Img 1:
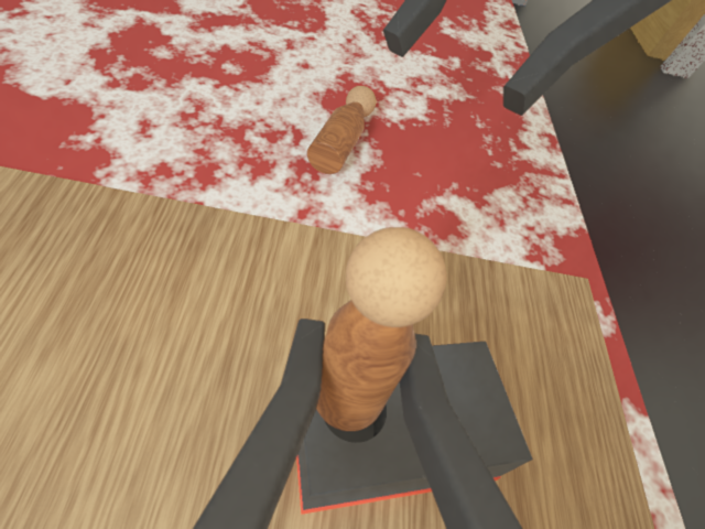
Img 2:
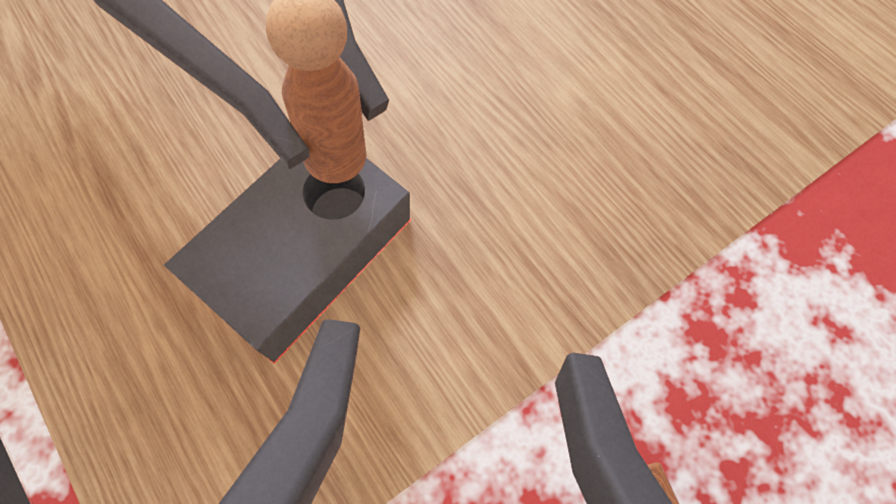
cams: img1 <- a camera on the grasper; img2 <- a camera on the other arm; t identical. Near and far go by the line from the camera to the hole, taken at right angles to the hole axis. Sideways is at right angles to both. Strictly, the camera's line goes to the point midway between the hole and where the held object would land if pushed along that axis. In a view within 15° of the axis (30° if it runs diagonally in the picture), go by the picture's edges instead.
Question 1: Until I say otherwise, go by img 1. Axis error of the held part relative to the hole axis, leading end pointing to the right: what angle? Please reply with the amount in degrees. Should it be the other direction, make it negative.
0.8

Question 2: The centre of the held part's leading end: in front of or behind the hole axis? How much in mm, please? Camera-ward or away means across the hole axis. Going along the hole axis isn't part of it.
4.5 mm in front
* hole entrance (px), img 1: x=354, y=408
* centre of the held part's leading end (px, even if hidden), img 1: x=348, y=395
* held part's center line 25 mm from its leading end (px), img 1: x=362, y=361
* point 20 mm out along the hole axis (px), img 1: x=365, y=386
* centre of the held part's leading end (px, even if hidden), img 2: x=334, y=155
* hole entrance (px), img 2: x=334, y=191
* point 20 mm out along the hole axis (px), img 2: x=326, y=166
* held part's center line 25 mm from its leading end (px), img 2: x=326, y=116
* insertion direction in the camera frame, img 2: [-0.06, 0.33, 0.94]
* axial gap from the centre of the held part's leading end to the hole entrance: 18.3 mm
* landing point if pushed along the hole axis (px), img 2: x=340, y=178
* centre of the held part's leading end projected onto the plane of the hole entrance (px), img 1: x=340, y=414
